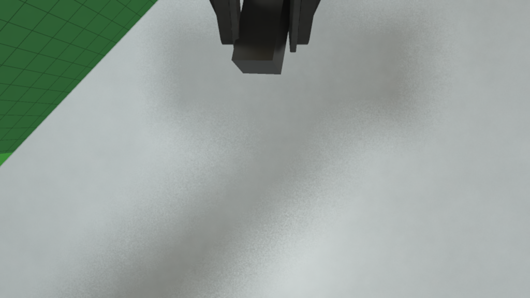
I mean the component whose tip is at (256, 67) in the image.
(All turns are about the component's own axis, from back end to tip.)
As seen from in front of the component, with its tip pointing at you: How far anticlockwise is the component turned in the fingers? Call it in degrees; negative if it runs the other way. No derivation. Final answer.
+18
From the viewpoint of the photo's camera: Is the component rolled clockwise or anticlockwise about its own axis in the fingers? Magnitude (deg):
18 degrees anticlockwise
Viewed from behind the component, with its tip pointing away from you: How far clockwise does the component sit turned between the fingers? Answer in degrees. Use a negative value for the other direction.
+18
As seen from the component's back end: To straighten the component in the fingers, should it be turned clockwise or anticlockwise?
Anticlockwise
